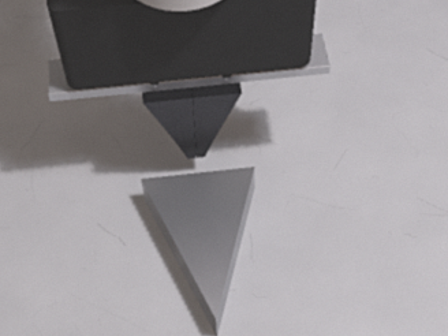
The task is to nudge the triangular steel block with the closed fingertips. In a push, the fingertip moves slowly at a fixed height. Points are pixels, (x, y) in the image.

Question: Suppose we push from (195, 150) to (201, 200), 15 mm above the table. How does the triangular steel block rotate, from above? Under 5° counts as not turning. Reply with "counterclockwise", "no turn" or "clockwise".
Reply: no turn
